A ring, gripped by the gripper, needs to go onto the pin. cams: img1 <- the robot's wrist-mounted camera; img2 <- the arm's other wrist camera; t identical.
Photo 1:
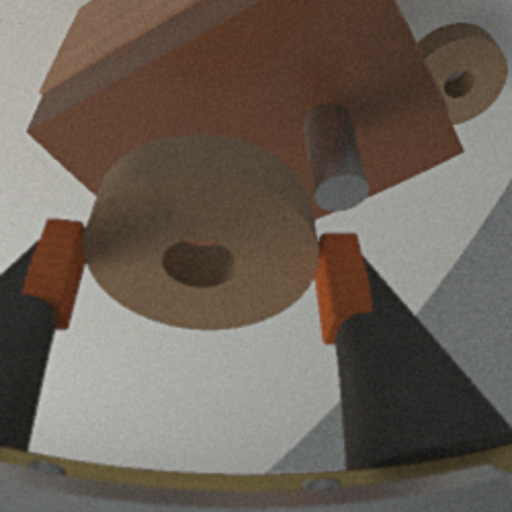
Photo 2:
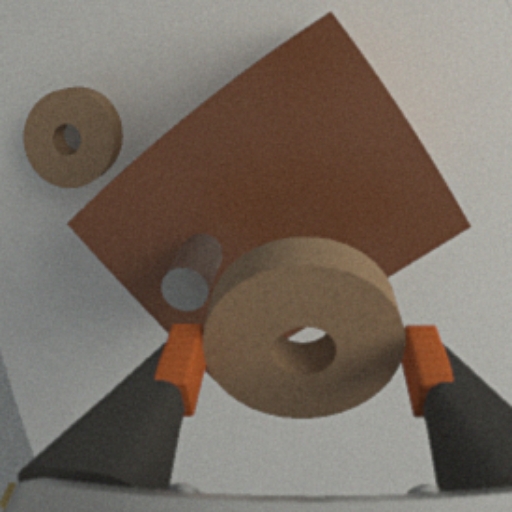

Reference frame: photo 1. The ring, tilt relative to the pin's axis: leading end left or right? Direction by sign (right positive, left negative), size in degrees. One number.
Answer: 0
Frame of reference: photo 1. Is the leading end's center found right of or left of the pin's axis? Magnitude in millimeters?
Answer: 33 mm left
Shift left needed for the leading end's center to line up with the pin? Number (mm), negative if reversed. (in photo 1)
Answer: -33
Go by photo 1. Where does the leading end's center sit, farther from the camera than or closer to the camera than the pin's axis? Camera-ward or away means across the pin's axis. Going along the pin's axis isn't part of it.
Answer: closer
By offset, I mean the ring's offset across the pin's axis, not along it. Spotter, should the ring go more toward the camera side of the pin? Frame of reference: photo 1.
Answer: No
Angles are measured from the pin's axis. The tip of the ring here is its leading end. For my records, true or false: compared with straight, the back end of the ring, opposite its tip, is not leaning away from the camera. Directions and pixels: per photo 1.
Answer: True
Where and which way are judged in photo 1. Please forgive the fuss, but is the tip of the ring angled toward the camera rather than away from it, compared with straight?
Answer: No
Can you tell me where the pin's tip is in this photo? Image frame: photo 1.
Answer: (341, 193)
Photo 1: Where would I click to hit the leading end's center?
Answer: (203, 222)
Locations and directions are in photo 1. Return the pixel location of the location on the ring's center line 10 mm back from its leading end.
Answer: (200, 254)
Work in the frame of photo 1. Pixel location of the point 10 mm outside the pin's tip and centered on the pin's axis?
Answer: (347, 225)
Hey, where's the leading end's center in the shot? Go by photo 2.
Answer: (303, 319)
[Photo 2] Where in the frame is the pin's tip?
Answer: (184, 289)
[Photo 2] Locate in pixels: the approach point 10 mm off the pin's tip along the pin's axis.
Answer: (176, 306)
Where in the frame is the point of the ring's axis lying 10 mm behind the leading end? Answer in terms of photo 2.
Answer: (304, 344)
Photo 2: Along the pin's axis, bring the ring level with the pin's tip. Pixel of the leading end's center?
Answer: (303, 298)
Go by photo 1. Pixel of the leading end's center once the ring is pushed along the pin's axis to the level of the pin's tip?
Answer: (205, 183)
